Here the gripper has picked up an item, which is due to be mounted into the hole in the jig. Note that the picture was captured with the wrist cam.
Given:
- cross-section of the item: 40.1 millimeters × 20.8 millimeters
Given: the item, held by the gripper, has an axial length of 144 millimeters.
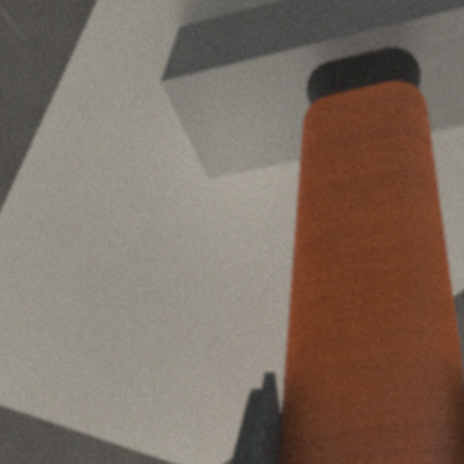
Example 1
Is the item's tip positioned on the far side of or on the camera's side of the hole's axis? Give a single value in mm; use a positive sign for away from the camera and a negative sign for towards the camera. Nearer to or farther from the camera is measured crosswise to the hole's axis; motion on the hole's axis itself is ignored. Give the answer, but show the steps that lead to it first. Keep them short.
Tip at (364, 119), hole at (363, 85)
Gap along the axis ≈ 25.3 mm
Pushed straight in, it lands at (363, 78)
Its miss has a component of 6.9 px towards the camera
Scale that way ≈ 2.92 px/mm
Offset = 6.9 / 2.92 = 2.4 mm
=> -2.4
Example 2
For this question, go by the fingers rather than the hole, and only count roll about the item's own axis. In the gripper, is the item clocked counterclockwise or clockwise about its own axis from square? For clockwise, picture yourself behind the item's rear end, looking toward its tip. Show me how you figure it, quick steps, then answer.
Across its tip, its midline runs from (308, 131) to (423, 105)
Square in the fingers, that would run from (306, 121) to (423, 116)
So it's rolled about 11° counterclockwise
=> Counterclockwise
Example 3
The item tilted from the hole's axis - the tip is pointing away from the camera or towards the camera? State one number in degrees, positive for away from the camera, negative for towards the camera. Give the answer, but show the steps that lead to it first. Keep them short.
Tip at (364, 119)
50 mm back along its center line: (367, 221)
If it were straight, that would be at (368, 220)
The difference has a component of 0.8 px away from the camera
At about 3.0 px/mm, that's 0.8 / 3.0 = 0.3 mm
Its rear end leans asin(0.3 / 50) = 0° that way
=> 0
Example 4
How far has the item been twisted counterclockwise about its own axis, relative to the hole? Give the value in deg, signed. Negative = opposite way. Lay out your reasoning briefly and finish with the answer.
Across its tip, its midline runs from (308, 131) to (423, 105)
Matched to the hole, that would run from (308, 131) to (423, 106)
So it's rolled about 0°
=> 0
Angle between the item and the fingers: 17°
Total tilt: 0°
